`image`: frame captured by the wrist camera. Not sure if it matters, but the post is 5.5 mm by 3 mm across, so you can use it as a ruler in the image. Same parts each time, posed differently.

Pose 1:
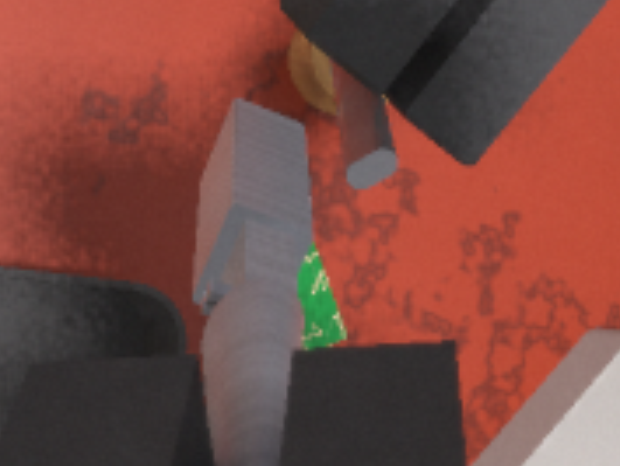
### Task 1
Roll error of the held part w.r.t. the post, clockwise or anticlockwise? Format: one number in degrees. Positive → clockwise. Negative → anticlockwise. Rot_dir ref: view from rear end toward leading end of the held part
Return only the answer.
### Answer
-35.9
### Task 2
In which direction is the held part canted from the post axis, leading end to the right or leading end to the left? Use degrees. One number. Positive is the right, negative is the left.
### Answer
0.0
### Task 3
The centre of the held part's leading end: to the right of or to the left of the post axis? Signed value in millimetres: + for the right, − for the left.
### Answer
-11.5
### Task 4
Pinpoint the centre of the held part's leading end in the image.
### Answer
[252, 154]
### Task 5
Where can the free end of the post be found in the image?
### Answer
[372, 169]
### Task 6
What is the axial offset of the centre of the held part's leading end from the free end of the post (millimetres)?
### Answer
0.2

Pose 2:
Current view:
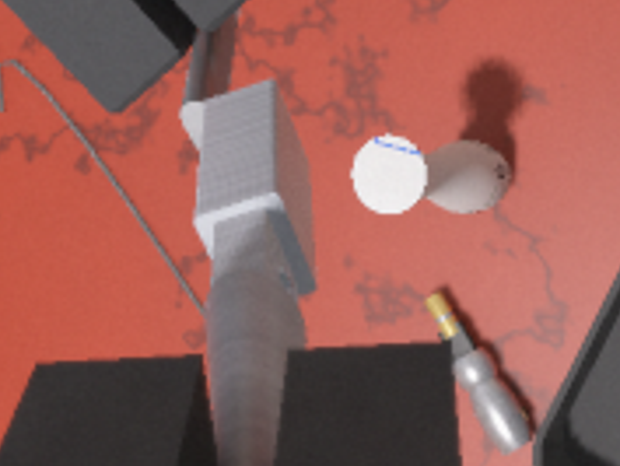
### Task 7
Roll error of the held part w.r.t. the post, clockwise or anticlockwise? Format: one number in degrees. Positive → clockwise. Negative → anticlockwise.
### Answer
+3.4
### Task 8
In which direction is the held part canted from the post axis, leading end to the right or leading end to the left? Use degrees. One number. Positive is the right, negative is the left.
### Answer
-1.7
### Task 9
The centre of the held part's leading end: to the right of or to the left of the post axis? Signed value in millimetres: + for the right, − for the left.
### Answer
+5.3
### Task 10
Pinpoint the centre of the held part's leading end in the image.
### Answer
[257, 134]
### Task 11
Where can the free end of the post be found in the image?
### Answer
[201, 127]
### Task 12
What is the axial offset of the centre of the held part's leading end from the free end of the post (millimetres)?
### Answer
2.0
